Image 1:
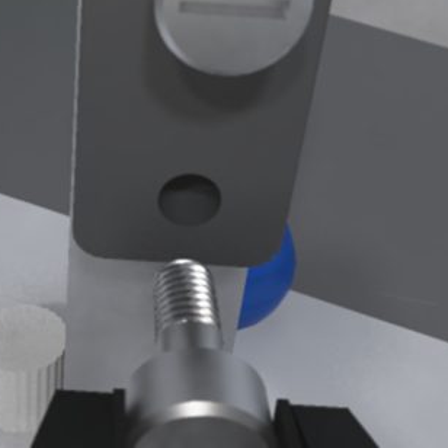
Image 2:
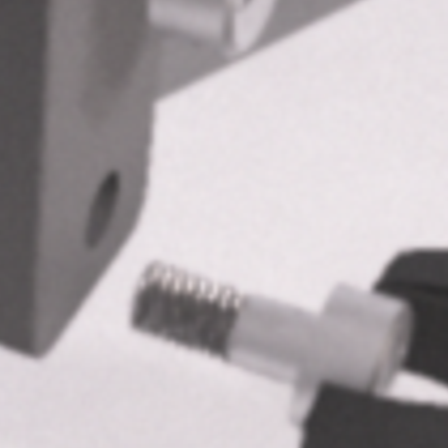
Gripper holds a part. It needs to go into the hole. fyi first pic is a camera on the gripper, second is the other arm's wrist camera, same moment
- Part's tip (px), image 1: [183, 281]
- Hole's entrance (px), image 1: [189, 200]
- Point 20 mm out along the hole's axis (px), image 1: [199, 282]
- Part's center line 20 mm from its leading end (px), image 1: [192, 378]
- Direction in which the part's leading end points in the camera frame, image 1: [0.03, -0.43, 0.90]
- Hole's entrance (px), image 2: [102, 209]
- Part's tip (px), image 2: [142, 295]
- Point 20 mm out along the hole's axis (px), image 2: [251, 258]
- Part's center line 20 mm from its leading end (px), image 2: [289, 344]
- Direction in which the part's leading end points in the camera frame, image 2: [-0.90, -0.32, 0.30]
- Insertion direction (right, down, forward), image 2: [-0.90, -0.32, 0.30]
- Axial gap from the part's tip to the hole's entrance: 7 mm
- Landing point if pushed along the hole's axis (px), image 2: [96, 279]
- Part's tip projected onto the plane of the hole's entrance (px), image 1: [181, 255]

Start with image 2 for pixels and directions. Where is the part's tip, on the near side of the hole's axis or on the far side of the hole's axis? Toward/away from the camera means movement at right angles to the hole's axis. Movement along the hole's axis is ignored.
Far side

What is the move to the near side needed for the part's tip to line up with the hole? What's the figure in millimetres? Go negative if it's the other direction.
7
